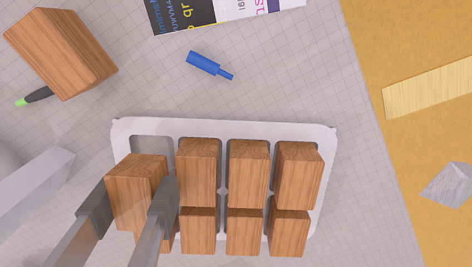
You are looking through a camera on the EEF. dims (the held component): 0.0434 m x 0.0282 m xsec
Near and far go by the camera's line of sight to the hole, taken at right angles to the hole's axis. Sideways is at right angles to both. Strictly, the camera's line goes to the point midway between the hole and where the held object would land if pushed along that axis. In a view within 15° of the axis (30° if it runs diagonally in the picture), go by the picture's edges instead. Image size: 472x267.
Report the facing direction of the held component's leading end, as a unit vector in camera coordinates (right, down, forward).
[0.10, -0.39, 0.92]

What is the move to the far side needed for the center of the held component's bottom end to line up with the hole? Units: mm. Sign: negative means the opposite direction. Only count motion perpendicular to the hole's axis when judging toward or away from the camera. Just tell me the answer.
-1.4

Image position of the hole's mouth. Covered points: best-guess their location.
(153, 162)

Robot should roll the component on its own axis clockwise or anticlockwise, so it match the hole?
clockwise

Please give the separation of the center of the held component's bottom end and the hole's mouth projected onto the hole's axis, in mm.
17.3 mm

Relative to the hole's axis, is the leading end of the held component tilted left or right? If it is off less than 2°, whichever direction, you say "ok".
Right

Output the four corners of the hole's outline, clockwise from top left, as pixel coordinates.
(127, 134), (173, 136), (177, 188), (136, 187)

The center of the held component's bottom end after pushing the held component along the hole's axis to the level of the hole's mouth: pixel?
(158, 166)

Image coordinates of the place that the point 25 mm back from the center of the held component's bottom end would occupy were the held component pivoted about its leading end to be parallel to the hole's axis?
(139, 203)

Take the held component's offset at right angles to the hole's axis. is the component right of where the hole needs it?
yes

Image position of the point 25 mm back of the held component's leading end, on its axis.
(134, 201)

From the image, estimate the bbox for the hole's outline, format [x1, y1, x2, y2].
[127, 134, 177, 188]

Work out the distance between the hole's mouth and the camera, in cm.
20.1 cm

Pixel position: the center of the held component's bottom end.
(151, 179)
